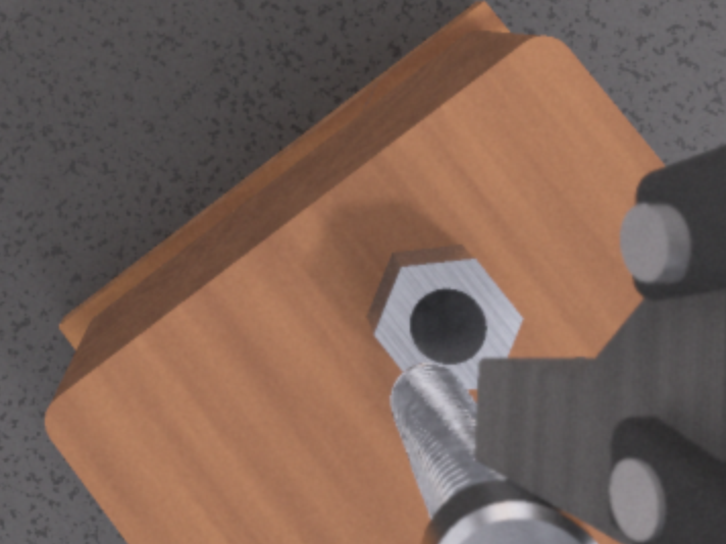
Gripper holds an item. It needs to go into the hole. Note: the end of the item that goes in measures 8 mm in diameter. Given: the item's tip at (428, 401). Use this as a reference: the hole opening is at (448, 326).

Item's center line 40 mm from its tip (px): (492, 534)
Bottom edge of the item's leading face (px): (429, 439)
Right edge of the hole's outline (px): (486, 327)
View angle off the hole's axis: 13 deg

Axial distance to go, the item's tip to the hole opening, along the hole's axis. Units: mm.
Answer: Unclear from nearly end-on: about 21 to 42 mm. A side view would settle it.
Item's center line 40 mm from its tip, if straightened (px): (492, 534)

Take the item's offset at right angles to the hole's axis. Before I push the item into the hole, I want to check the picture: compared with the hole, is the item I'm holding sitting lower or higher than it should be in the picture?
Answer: lower

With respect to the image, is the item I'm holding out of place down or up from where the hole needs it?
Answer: down

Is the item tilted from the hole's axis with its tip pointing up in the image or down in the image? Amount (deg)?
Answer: 0 deg
